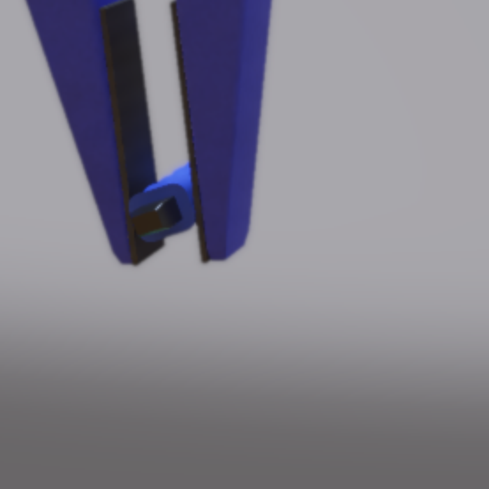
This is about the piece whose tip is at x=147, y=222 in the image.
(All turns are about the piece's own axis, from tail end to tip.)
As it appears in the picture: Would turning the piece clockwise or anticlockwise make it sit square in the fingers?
clockwise
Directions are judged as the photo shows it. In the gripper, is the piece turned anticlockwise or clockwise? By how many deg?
anticlockwise, 14.0°
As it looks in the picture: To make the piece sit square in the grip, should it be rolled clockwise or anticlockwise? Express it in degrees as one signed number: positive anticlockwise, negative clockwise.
-14.0
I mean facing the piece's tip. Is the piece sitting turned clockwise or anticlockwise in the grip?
anticlockwise
